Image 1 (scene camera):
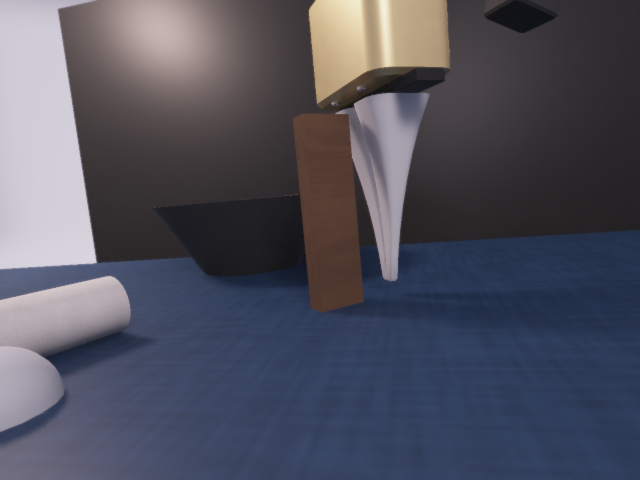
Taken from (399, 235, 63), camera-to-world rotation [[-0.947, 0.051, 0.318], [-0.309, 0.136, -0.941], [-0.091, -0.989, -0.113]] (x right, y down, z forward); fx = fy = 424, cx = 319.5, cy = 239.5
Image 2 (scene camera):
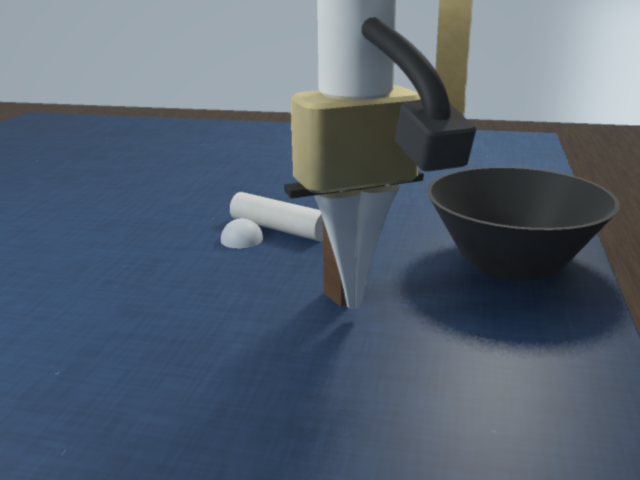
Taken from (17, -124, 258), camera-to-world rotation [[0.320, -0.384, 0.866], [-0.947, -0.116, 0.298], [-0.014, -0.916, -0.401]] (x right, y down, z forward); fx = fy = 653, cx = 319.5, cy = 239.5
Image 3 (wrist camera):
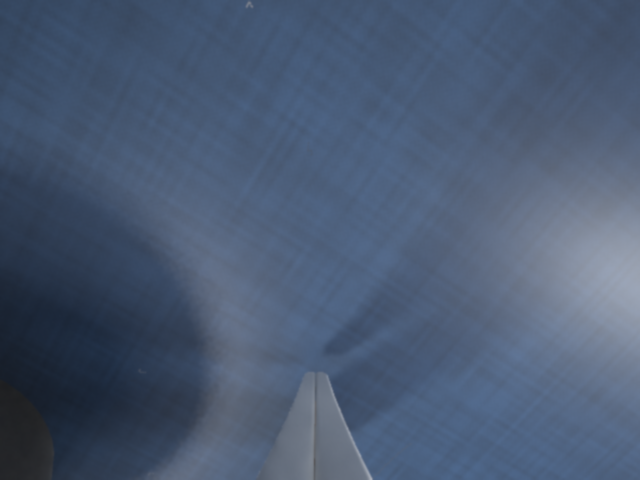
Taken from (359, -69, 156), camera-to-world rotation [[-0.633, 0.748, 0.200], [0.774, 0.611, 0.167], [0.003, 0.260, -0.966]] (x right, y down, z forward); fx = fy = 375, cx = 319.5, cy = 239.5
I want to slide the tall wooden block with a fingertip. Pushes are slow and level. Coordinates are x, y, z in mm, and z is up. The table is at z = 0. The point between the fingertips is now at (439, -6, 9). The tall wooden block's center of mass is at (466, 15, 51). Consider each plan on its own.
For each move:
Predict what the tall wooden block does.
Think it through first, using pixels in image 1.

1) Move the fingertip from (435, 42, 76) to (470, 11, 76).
Center of mass: (329, 212)
Path: (372, 156) to (320, 166)
The push is 76 mm up, and the edge of the base is 6 mm past the center of mass.
Tipping takes table friction over about 0.1, and most tables have more.
Answer: It starts to tip over.

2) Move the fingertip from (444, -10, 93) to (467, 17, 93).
Center of mass: (329, 212)
Path: (372, 133) to (319, 134)
The push is 93 mm up, and the edge of the base is 14 mm past the center of mass.
Tipping takes table friction over about 0.2, and most tables have more.
Answer: It starts to tip over.
